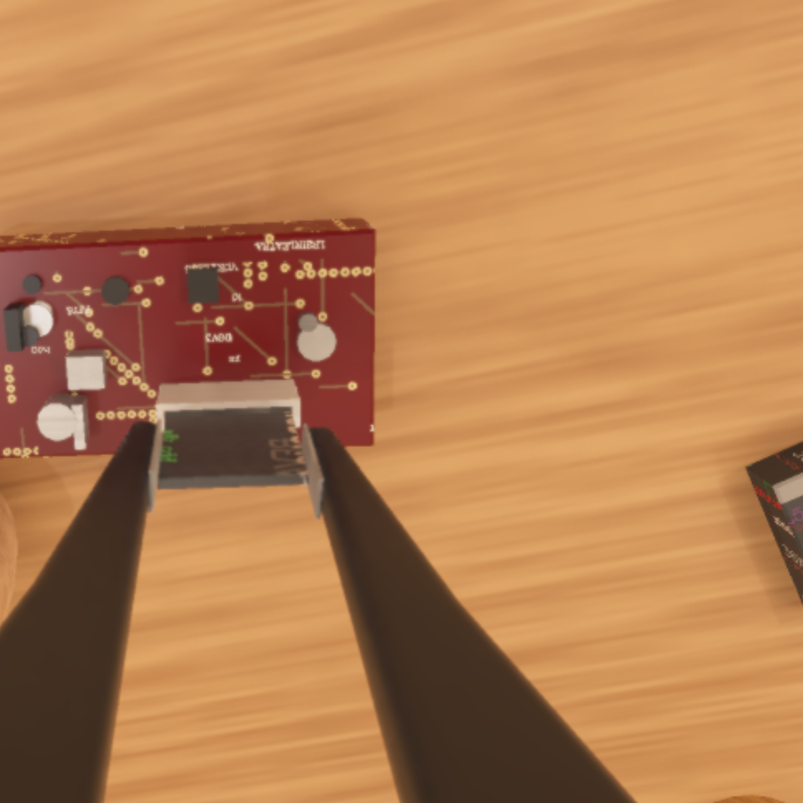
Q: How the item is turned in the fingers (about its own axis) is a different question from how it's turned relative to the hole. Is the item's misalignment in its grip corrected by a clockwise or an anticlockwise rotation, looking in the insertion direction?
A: Clockwise

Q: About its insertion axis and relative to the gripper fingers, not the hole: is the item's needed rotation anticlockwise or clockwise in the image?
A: clockwise

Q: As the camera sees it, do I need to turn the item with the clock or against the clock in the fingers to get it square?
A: with
